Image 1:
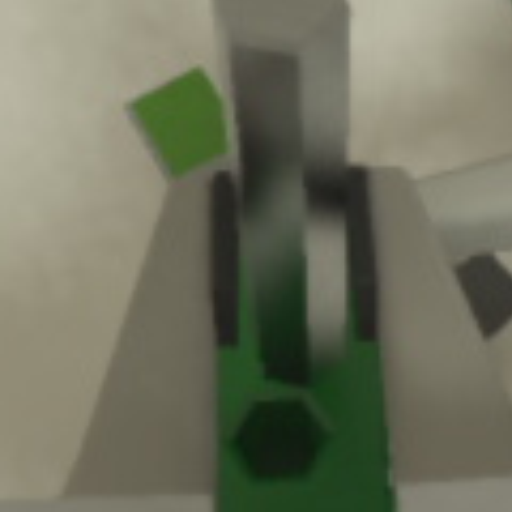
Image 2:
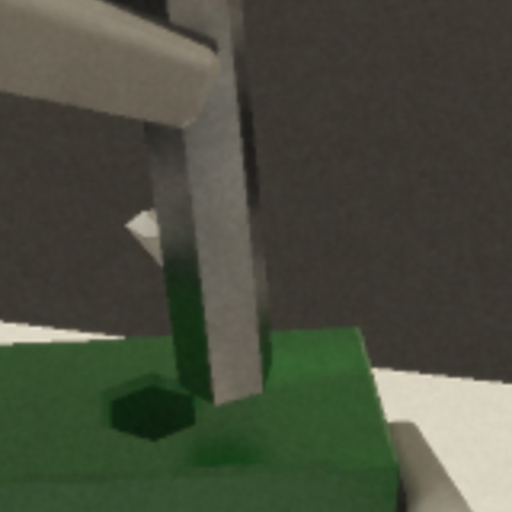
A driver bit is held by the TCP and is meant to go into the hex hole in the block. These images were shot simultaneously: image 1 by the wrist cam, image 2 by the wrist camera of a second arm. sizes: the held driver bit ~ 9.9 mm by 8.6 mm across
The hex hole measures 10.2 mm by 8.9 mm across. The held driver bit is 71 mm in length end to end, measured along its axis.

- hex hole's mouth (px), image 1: [278, 435]
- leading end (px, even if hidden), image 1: [297, 348]
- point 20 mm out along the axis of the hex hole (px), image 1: [256, 360]
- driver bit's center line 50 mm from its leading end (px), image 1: [286, 132]
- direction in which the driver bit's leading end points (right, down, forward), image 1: [0.06, 0.56, 0.83]
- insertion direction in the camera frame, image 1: [0.14, 0.62, 0.78]
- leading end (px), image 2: [226, 378]
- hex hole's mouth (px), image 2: [152, 405]
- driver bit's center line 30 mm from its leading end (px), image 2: [198, 114]
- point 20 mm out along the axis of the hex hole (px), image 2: [144, 238]
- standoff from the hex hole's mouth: 5.0 mm
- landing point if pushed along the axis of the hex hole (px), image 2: [226, 417]
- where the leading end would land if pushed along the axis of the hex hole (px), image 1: [301, 366]
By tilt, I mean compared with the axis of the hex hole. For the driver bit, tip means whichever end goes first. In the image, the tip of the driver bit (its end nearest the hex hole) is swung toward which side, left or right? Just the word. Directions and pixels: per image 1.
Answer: left
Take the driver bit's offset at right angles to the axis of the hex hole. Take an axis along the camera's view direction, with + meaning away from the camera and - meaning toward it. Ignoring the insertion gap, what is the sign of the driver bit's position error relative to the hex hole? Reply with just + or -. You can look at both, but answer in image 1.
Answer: +
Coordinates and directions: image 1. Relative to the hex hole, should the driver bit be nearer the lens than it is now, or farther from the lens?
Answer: Nearer
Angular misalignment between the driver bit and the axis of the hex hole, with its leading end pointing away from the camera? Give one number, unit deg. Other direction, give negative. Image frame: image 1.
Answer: 5.2
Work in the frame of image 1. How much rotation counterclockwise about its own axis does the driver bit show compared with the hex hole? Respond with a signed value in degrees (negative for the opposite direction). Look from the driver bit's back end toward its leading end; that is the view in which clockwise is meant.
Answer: -16.8
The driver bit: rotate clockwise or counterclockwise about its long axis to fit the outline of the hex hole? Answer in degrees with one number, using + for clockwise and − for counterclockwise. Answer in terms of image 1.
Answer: -16.8
